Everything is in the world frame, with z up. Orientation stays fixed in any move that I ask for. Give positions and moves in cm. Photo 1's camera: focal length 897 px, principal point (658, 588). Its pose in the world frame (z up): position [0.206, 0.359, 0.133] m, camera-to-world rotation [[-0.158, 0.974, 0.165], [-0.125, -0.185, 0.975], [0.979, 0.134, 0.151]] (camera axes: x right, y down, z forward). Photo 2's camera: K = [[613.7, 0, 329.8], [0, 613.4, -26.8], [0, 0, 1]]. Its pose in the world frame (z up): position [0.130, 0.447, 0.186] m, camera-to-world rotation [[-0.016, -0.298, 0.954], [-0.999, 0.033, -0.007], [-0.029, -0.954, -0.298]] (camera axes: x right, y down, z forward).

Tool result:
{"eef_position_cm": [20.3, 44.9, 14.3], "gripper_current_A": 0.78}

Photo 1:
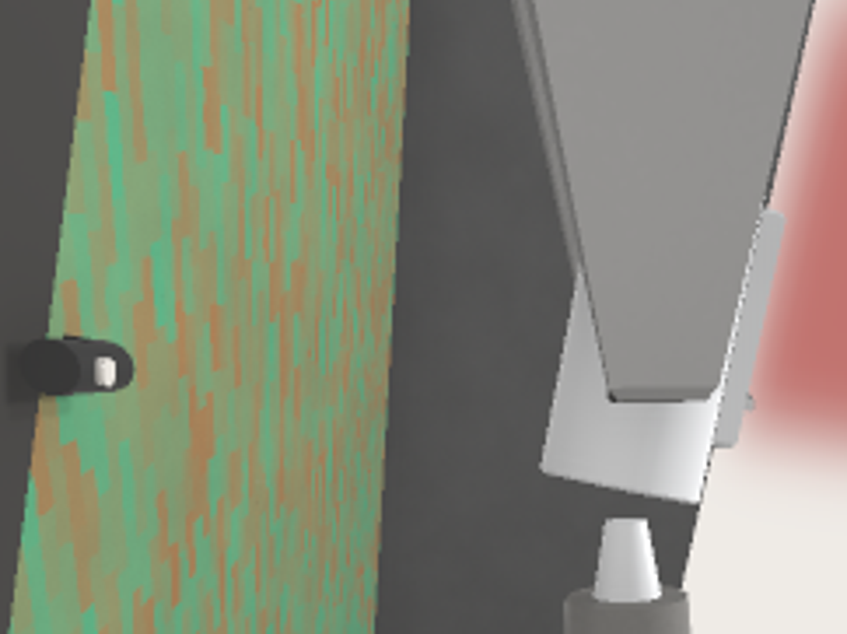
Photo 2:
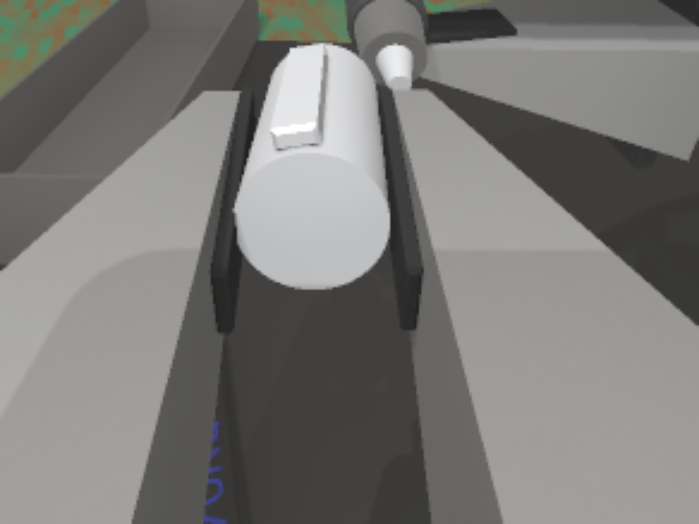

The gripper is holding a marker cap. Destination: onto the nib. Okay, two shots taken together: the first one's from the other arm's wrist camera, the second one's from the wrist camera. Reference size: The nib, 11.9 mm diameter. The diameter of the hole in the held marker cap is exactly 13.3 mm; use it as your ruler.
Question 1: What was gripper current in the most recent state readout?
0.78 A
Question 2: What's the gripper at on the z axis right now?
14.3
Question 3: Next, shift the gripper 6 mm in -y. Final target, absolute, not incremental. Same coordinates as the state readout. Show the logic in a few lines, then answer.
Now at [20.3, 44.9, 14.3]
Move by [0.0, -0.6, 0.0]
x: 20.3 + 0.0 = 20.3
y: 44.9 - 0.6 = 44.3
z: 14.3 + 0.0 = 14.3
So: [20.3, 44.3, 14.3]
